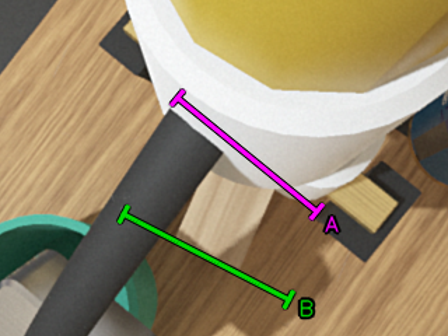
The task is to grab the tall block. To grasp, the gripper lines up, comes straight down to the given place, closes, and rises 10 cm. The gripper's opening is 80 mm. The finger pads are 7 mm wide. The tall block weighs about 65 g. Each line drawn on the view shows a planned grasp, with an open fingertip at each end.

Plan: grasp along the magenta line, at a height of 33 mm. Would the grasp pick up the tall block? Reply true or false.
true
